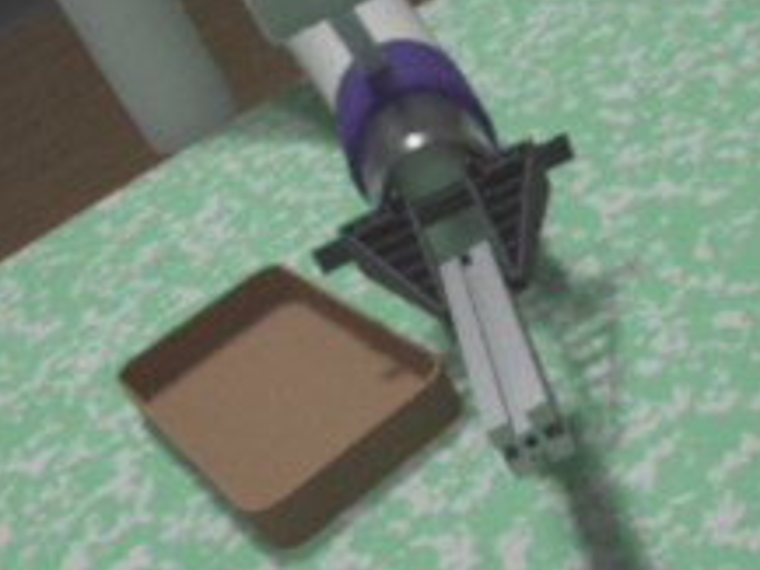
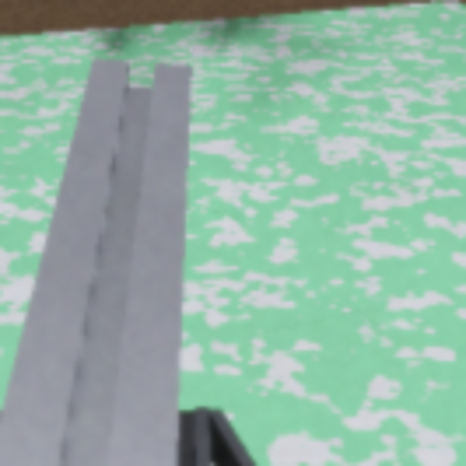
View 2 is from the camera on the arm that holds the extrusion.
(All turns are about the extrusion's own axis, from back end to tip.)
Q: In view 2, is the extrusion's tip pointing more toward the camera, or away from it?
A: away
